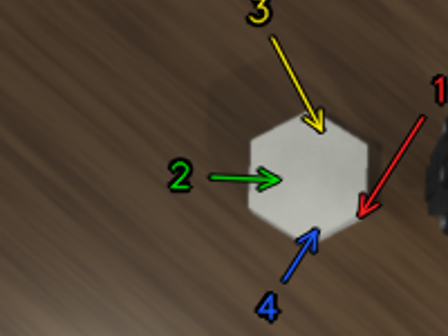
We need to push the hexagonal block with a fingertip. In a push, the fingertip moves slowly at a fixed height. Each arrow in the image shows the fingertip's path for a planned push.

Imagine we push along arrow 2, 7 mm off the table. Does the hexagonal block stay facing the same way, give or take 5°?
Yes.
